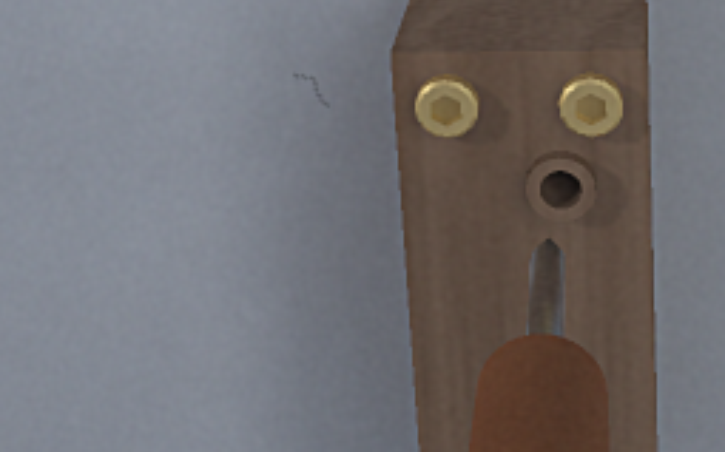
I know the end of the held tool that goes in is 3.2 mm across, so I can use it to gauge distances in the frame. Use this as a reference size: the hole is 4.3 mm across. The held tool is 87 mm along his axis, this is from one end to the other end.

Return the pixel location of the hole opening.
(560, 190)
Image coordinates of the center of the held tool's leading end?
(549, 240)
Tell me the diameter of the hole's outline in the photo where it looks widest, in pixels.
43 px
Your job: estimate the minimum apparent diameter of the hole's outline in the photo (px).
38 px
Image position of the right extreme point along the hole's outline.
(582, 192)
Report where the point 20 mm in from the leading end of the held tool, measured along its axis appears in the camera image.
(545, 326)
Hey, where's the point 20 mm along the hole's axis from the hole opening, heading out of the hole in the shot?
(550, 290)
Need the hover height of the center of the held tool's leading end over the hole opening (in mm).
10.1 mm
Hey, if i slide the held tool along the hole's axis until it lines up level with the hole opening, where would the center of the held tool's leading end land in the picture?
(554, 192)
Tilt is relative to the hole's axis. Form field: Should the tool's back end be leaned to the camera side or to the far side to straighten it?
The back end should be leaned 7° to the far side.
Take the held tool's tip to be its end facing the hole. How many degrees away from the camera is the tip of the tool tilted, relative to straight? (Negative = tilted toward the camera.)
7°
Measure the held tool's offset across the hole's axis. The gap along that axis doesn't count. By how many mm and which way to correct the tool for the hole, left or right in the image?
0.6 mm right
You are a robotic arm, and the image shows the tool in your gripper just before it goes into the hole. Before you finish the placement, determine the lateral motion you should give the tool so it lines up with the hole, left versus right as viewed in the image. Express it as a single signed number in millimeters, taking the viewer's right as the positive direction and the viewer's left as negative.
+0.6 mm
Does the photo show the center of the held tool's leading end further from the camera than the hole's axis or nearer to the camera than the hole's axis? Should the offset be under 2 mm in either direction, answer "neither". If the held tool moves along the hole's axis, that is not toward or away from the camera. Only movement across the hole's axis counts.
neither
